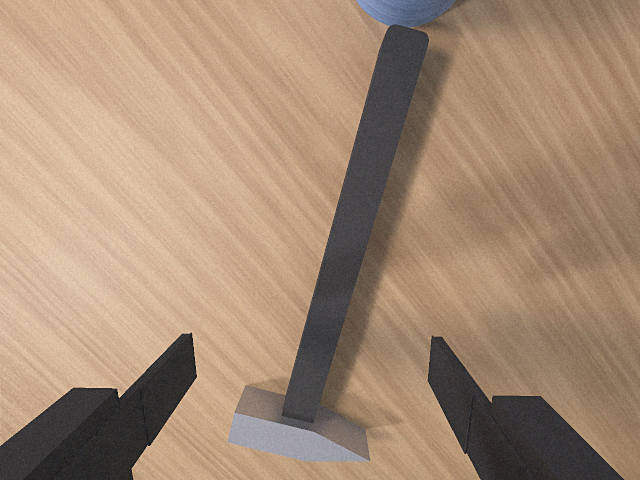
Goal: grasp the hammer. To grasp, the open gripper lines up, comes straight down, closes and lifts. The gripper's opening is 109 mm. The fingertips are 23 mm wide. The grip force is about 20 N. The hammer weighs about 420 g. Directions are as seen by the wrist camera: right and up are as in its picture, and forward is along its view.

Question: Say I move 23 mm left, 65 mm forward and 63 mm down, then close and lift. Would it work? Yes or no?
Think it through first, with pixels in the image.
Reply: Open fingertips: [204, 405] and [358, 409]
Their height above the table: 13 mm
Way in: clear.
The fingers overlap it by 12 mm from their tips.
Width at the pads: 64 mm
Once gripped, the pads press on it about 15° from head-on.
Weight: about 420 g
Center of mass: [296, 403], 13 mm horizontally from the middle of where it's gripped
The pads can hold that.
Answer: Yes

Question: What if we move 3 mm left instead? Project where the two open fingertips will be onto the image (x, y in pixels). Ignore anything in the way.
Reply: [189, 355] and [423, 358]

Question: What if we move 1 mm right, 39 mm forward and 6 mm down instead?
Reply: [225, 337] and [404, 339]

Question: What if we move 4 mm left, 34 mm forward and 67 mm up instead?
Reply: [214, 218] and [399, 218]

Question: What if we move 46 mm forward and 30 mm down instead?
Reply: [227, 371] and [399, 374]

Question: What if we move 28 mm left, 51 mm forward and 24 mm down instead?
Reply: [188, 359] and [354, 361]

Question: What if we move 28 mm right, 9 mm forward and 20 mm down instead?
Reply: [258, 388] and [479, 392]

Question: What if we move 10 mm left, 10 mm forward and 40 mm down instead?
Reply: [184, 425] and [400, 430]
